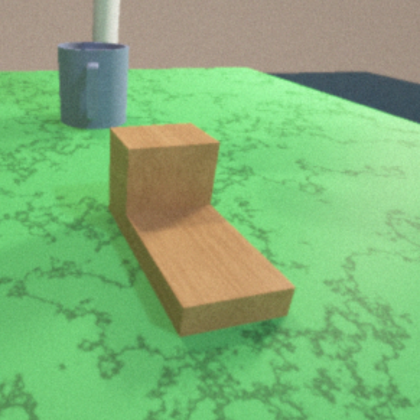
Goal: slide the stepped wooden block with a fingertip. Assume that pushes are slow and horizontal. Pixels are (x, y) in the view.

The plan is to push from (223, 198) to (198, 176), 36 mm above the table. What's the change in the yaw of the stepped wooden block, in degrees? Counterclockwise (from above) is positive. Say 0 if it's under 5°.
25
